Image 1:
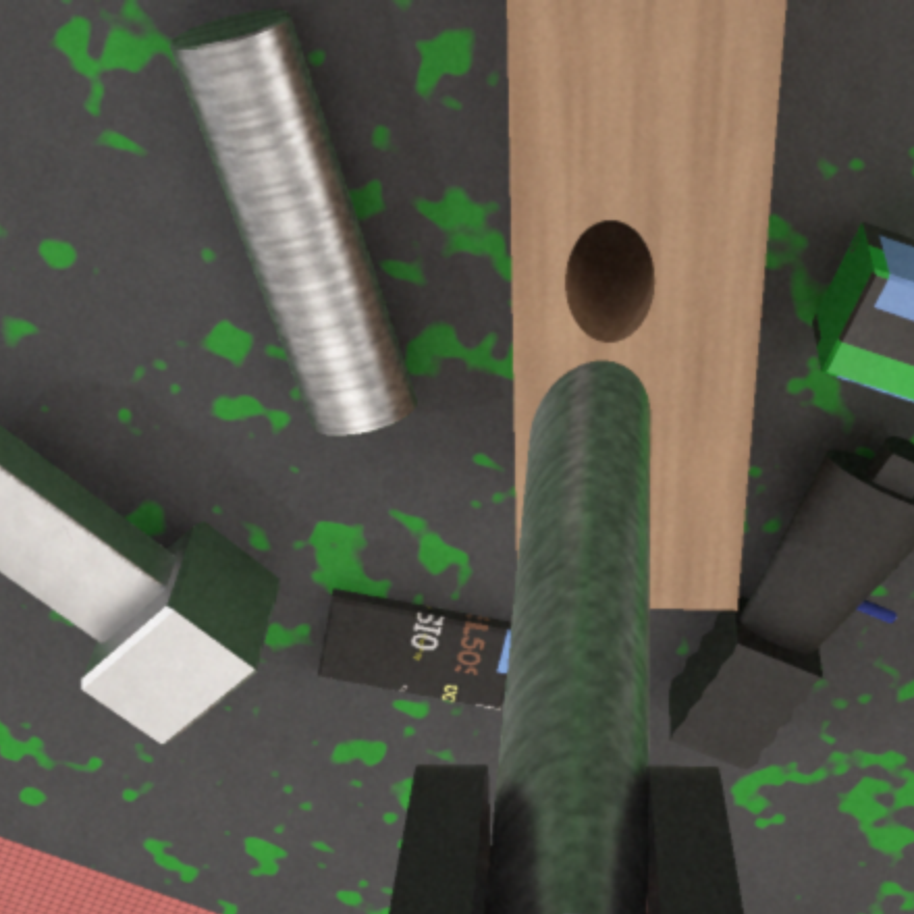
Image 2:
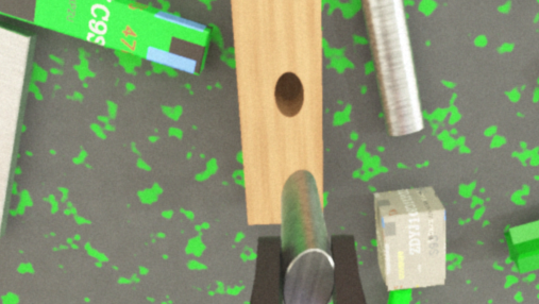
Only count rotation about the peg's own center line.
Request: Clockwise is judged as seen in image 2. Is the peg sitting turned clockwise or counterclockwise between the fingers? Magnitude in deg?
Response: Clockwise, 14 degrees
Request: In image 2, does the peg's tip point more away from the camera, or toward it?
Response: Away
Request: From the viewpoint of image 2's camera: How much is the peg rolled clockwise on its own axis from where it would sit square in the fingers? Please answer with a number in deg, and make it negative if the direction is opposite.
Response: 14
